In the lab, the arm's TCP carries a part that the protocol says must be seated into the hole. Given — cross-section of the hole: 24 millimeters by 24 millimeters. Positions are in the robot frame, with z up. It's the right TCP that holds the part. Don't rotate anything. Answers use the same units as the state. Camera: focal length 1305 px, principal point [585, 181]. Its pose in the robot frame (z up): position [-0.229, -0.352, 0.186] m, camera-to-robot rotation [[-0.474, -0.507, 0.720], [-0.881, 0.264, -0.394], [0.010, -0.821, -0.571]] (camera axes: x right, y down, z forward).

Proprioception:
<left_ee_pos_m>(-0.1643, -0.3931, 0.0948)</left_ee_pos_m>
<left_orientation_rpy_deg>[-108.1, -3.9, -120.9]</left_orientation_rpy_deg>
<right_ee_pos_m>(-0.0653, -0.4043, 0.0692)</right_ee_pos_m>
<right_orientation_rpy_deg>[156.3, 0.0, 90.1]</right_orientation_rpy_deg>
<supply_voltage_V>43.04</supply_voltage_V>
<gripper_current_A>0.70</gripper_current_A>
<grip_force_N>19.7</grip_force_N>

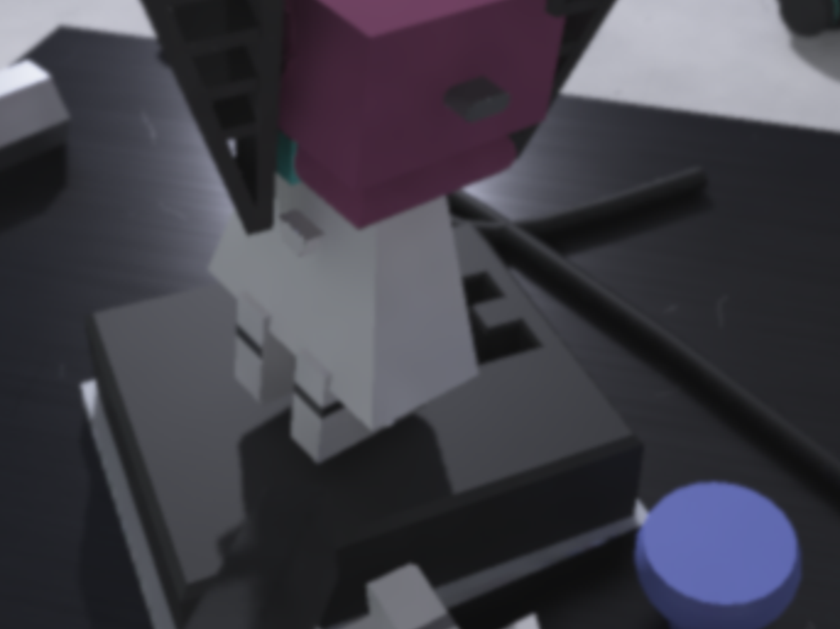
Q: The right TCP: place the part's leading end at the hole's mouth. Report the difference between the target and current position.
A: (0.0127, -0.0279, -0.0050)
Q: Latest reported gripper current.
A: 0.70 A
